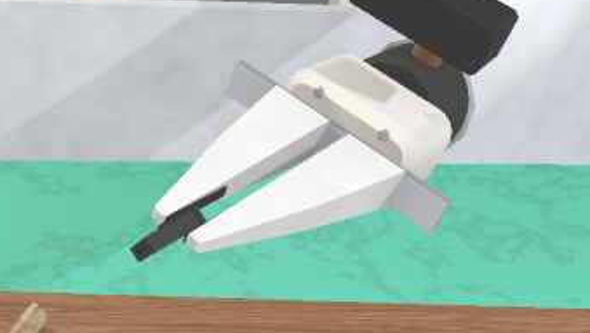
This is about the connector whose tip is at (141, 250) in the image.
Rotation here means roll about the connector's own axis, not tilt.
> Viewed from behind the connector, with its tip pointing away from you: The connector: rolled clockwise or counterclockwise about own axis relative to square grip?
Counterclockwise
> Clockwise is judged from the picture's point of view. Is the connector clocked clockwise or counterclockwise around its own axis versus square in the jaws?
Clockwise
